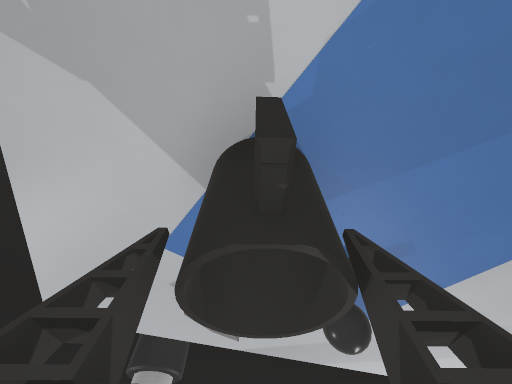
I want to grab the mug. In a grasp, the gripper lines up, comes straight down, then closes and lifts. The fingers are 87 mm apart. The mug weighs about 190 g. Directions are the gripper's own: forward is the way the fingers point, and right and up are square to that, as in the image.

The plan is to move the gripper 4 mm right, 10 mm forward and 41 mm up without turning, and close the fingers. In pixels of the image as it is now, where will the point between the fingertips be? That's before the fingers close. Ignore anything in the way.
(266, 145)

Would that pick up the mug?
Yes

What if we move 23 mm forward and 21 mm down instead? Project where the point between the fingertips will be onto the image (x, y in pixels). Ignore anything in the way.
(255, 228)

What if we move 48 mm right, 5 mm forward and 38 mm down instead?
(332, 270)
